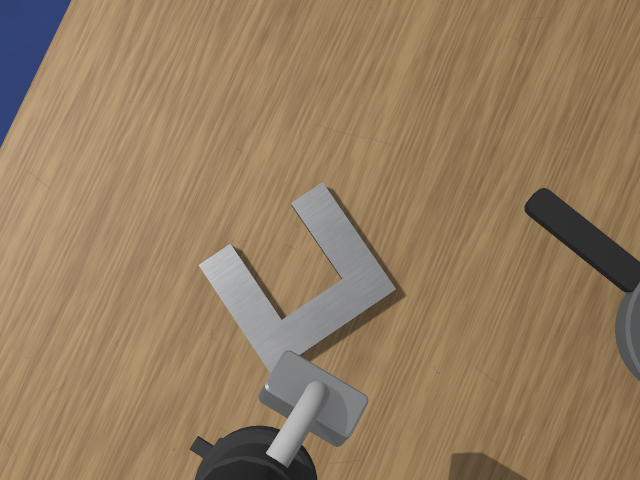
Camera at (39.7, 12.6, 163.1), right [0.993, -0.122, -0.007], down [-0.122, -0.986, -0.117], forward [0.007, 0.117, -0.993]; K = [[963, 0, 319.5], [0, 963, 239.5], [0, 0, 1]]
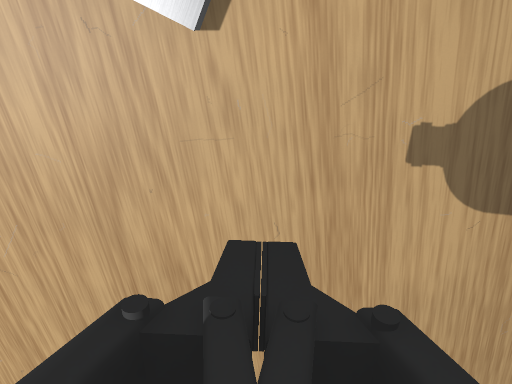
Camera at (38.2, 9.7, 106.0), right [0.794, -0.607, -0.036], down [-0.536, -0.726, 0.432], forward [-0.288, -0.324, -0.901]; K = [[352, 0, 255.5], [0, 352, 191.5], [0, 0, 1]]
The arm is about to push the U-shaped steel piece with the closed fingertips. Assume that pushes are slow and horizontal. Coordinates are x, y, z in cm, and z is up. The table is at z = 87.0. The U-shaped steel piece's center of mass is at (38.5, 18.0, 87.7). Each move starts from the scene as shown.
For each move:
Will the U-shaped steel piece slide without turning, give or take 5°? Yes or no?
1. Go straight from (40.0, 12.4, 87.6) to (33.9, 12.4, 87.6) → No
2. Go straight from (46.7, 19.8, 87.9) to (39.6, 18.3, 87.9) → Yes
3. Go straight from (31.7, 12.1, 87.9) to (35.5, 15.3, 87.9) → Yes
